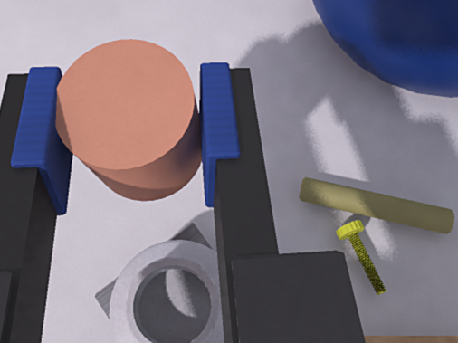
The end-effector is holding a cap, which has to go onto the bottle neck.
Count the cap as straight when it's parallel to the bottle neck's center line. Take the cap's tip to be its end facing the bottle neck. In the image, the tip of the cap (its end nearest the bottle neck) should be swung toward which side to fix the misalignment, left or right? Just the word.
left
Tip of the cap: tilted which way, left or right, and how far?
3° to the right
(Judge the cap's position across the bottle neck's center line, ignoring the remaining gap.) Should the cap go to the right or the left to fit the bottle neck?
It should go to the right.
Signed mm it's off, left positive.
6.2 mm
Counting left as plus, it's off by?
6.2 mm
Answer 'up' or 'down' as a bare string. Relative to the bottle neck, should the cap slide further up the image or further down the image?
down
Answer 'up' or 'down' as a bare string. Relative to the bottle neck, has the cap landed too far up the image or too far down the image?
up
